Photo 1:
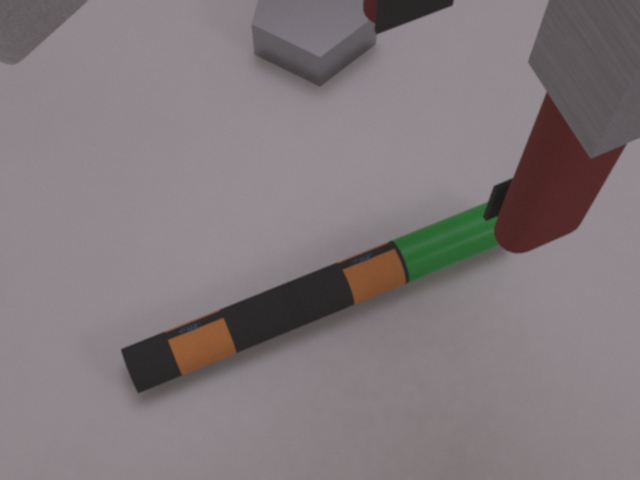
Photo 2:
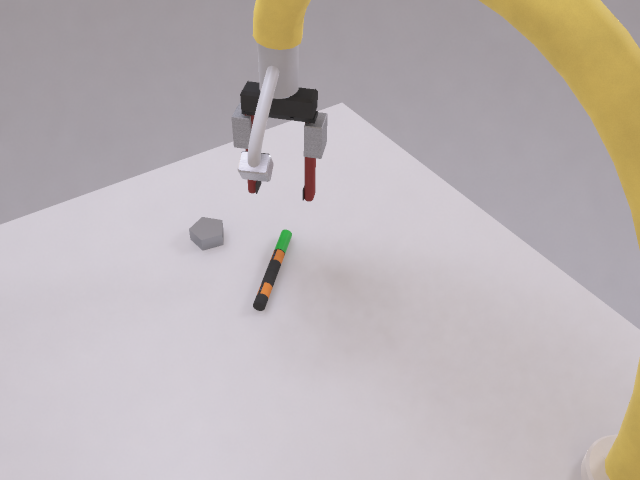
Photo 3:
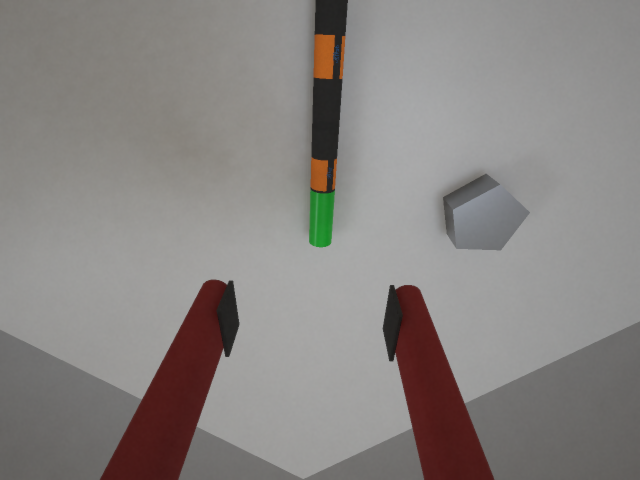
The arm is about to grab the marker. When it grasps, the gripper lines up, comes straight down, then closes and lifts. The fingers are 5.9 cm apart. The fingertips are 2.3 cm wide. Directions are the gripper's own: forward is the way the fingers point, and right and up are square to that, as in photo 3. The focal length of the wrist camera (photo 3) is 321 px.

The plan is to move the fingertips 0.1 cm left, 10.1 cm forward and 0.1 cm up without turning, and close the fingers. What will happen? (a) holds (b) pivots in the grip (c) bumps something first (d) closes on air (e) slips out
a

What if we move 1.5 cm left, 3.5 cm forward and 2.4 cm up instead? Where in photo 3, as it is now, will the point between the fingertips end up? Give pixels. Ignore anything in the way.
(281, 211)

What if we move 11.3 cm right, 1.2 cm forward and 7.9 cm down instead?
(515, 404)

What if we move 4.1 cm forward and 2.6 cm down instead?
(313, 289)

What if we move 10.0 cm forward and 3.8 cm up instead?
(318, 145)

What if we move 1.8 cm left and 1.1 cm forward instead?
(269, 286)

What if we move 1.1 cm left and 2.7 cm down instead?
(286, 350)

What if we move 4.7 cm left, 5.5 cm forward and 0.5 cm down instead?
(229, 242)

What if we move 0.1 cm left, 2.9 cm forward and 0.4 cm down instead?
(310, 269)
